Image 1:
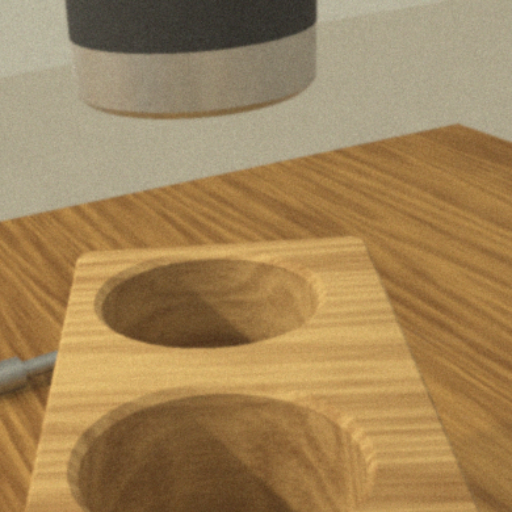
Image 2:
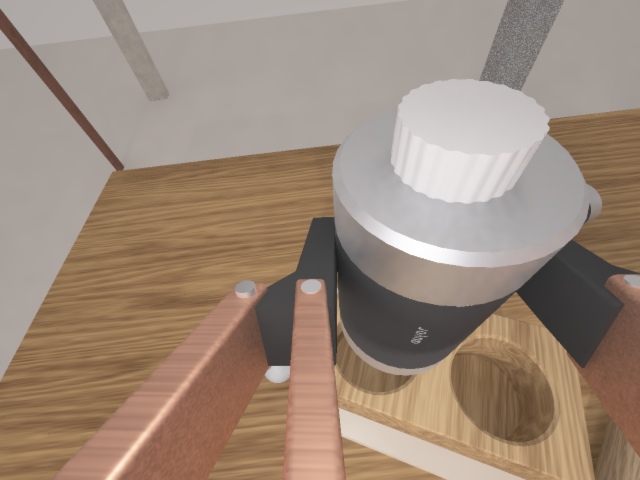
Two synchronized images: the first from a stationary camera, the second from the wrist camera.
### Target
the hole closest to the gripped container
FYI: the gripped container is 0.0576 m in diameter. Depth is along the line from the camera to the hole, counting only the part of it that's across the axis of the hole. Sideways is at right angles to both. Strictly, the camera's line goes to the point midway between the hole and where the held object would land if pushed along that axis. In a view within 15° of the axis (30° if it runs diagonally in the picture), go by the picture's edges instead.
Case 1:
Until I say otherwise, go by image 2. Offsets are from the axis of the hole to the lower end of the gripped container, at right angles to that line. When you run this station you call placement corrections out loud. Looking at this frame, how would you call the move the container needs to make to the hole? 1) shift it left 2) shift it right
1

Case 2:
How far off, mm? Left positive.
-6 mm
